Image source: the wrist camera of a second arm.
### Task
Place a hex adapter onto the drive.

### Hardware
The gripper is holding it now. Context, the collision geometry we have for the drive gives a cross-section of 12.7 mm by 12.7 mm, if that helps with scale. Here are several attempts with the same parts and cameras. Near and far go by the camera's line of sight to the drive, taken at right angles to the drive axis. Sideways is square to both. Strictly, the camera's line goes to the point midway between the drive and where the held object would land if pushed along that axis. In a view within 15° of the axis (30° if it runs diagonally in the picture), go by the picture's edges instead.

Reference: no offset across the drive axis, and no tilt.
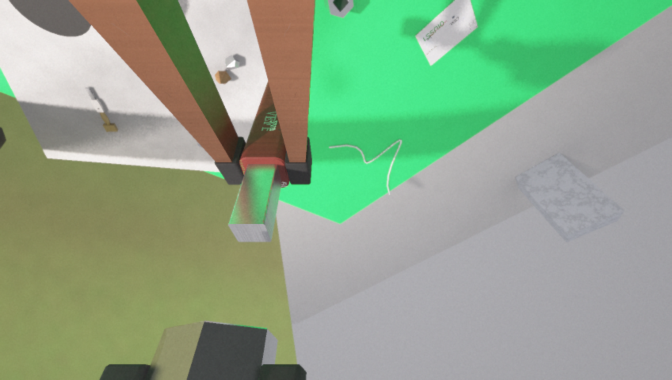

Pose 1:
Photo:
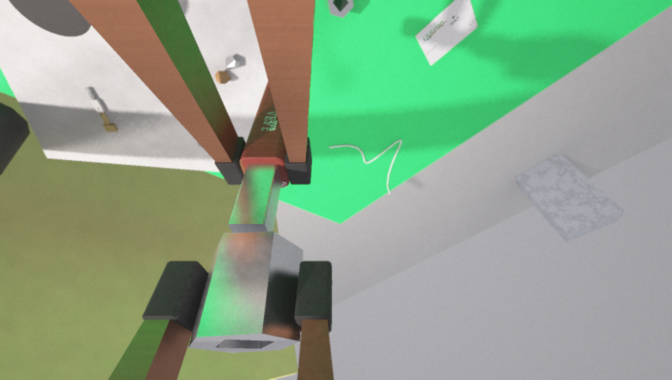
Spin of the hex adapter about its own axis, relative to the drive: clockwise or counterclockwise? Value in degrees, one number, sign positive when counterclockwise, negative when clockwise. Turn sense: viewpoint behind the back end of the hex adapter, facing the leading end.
-30
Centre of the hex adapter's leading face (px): (258, 251)
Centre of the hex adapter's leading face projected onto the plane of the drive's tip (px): (262, 233)
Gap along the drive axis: 6.8 mm

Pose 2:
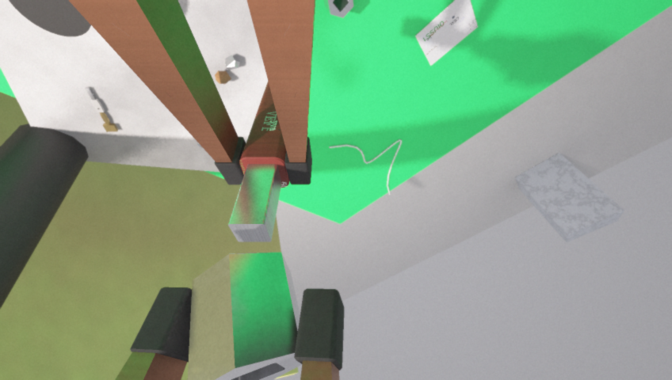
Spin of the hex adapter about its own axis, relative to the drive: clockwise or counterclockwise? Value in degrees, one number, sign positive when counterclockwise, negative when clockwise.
3
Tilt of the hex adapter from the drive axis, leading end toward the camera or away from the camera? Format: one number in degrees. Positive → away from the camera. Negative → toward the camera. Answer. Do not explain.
8
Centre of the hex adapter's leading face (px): (246, 275)
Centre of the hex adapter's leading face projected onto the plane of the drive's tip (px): (255, 233)
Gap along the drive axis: 15.3 mm

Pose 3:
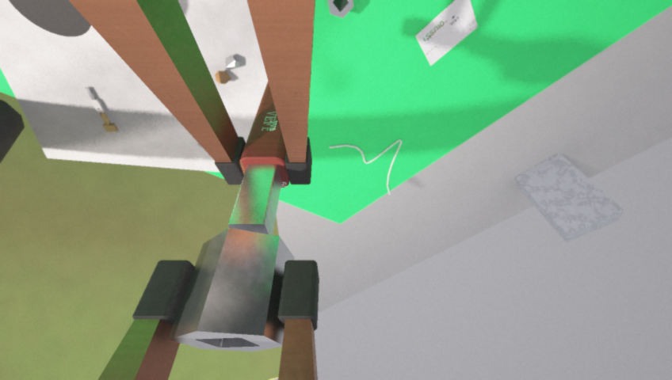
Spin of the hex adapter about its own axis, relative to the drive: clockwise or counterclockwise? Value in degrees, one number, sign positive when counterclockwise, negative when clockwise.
10
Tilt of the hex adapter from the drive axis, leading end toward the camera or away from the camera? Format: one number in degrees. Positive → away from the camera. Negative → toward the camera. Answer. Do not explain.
0
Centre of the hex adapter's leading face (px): (251, 250)
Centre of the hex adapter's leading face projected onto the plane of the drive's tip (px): (254, 233)
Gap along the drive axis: 6.5 mm

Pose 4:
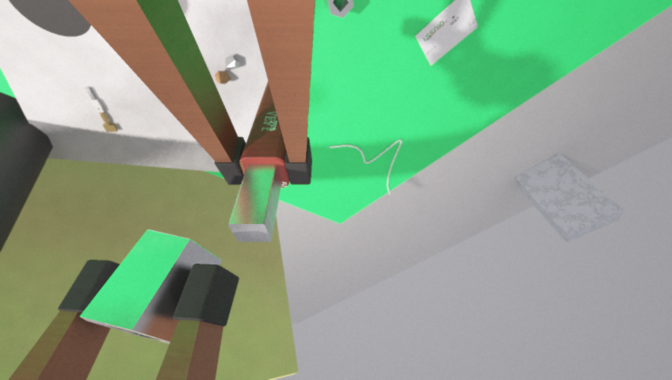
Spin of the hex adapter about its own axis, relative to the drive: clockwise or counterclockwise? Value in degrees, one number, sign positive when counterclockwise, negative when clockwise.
25
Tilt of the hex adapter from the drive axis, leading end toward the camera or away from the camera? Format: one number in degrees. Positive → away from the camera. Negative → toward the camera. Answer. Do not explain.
-5
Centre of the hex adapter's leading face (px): (184, 250)
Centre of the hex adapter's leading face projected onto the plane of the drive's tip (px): (187, 243)
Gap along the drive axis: 3.1 mm

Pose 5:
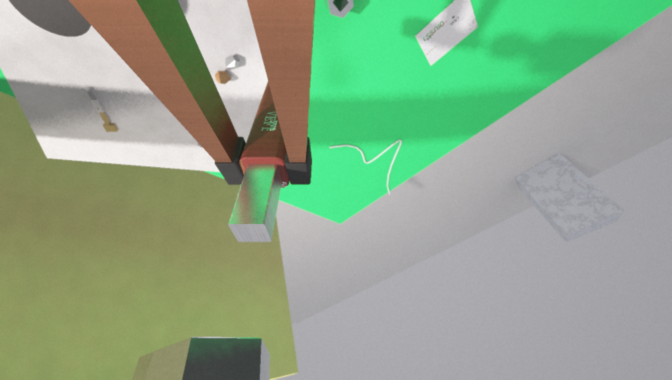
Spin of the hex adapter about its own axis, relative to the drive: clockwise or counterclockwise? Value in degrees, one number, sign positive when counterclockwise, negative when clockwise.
-4
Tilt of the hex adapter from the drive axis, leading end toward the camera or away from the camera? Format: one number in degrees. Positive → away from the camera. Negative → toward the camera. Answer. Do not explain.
8
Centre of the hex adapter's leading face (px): (212, 354)
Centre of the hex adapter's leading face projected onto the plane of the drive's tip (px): (246, 226)
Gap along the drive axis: 37.7 mm

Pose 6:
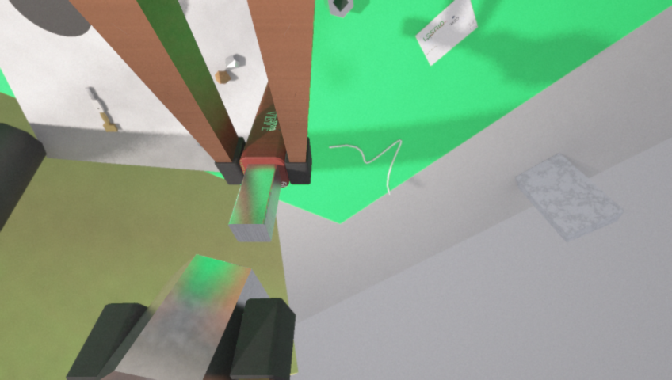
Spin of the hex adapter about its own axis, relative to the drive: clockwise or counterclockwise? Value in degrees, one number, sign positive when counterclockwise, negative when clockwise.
14
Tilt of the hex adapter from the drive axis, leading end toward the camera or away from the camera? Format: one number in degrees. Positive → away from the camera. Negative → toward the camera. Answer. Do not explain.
13
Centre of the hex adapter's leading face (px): (222, 287)
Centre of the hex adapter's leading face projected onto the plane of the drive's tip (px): (239, 230)
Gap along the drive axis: 20.2 mm
